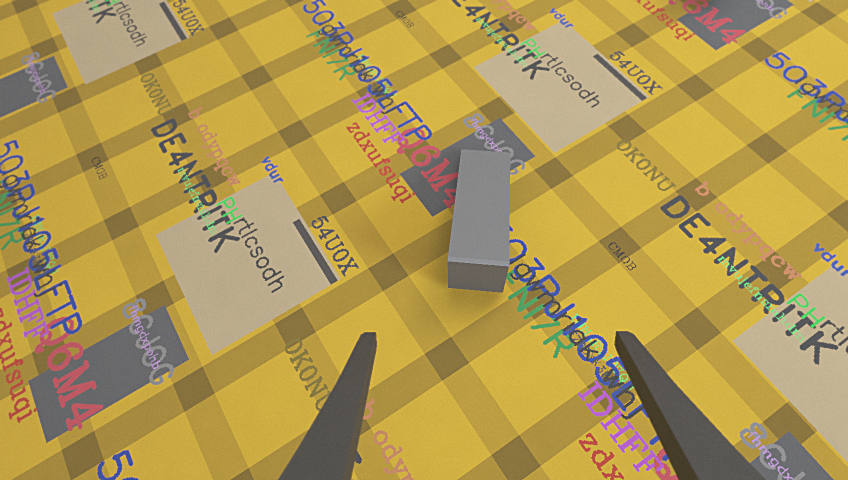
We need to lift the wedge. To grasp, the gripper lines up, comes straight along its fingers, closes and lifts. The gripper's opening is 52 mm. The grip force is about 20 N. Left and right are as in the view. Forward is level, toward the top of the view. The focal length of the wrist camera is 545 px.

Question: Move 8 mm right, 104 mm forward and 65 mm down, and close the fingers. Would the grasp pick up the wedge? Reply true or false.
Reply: false

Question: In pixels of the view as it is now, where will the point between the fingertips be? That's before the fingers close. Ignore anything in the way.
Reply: (487, 137)

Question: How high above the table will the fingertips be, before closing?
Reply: 28 mm

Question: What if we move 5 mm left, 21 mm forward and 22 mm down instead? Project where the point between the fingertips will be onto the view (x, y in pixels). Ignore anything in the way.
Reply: (465, 287)
